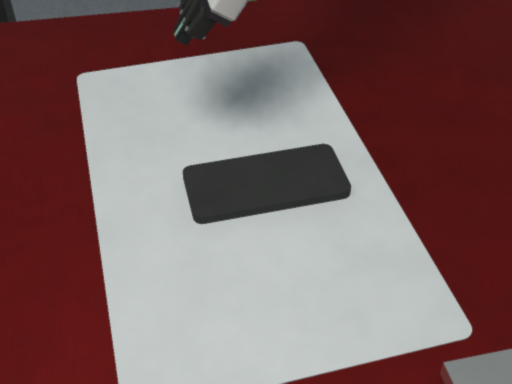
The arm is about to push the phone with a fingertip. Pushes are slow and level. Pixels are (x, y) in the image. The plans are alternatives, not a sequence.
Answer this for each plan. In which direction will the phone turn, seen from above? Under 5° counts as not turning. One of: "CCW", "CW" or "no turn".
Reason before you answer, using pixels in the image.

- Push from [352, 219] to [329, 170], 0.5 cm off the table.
Center of mass: [265, 181]
Looking along the push, its line passes 6.5 cm right of the center of mass.
Pushing on the right turns it counterclockwise.
Answer: CCW

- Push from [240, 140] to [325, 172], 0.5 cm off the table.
Center of mass: [265, 181]
Looking along the push, its line passes 4.1 cm left of the center of mass.
Pushing on the left turns it clockwise.
Answer: CW

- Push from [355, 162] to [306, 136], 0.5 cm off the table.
Center of mass: [265, 181]
Looking along the push, its line passes 8.1 cm right of the center of mass.
Pushing on the right turns it counterclockwise.
Answer: CCW
